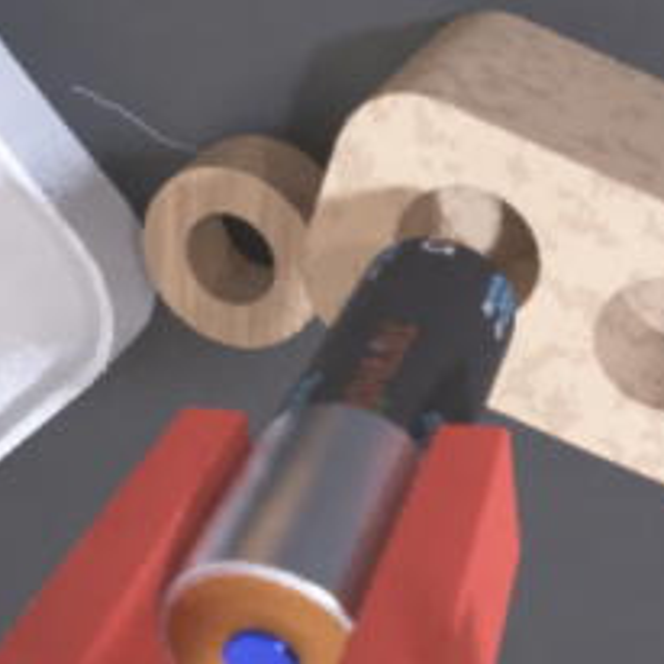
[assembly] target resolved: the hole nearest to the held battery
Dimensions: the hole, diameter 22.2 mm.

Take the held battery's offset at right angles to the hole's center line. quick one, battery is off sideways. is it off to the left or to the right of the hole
to the right

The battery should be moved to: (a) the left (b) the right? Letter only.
a

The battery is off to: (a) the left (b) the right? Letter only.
b

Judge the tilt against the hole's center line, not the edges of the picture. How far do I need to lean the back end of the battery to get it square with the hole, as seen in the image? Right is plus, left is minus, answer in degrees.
-3°

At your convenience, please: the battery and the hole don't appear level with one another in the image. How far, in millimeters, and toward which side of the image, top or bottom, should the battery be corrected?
Toward the bottom, 2.6 mm
